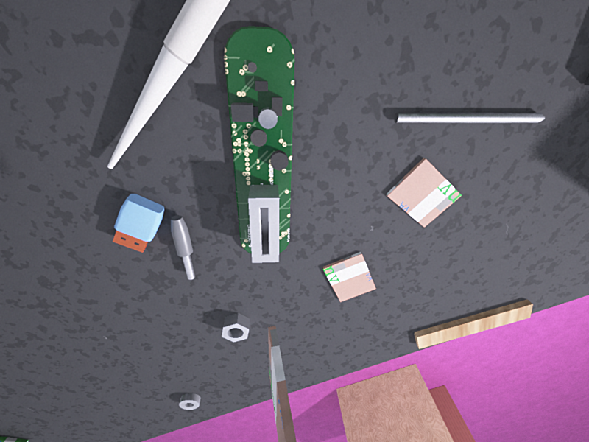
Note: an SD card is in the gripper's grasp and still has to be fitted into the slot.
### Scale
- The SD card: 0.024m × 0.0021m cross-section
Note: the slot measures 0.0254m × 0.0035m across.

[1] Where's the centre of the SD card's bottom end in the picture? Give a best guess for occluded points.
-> [272, 350]
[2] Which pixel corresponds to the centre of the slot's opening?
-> [264, 232]
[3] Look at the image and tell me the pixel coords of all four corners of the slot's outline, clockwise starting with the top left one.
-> [259, 208], [268, 208], [269, 254], [261, 254]
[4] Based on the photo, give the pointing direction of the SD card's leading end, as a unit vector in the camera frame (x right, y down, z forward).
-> [-0.21, -0.53, 0.82]
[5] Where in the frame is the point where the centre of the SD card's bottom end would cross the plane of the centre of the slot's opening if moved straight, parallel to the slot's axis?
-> [270, 246]
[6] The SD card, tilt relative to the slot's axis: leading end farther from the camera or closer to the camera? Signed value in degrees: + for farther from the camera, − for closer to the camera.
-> -1.3
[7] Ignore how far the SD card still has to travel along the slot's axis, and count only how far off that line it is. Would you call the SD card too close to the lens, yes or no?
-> No
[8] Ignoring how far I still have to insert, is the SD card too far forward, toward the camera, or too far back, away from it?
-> It's too far back.
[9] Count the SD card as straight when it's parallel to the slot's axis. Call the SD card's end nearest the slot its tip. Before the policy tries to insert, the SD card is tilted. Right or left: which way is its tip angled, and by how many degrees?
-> Left, 7.5 degrees
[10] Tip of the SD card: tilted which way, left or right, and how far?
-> 7.5° to the left
